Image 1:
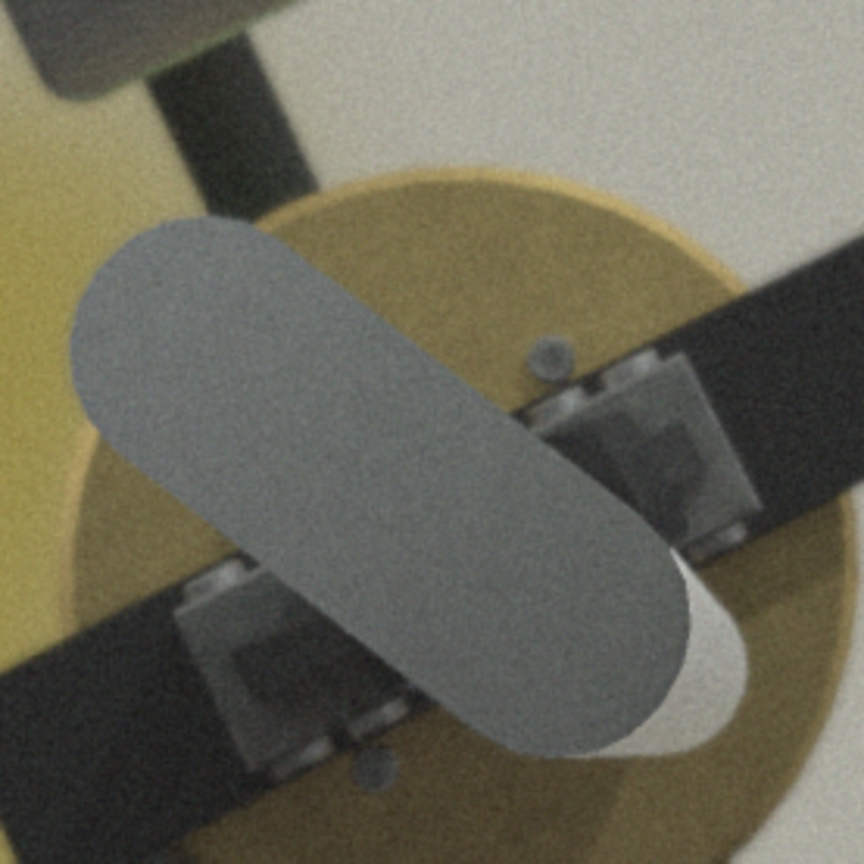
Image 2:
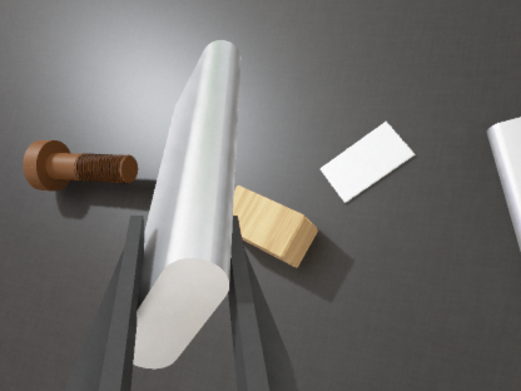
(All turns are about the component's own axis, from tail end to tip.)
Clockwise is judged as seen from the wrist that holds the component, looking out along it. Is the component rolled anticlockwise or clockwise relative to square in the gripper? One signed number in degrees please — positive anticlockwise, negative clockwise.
-25
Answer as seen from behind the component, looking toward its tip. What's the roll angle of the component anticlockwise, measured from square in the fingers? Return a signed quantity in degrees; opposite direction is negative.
-25
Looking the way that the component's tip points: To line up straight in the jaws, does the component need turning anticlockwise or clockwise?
anticlockwise
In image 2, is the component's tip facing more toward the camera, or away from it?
away
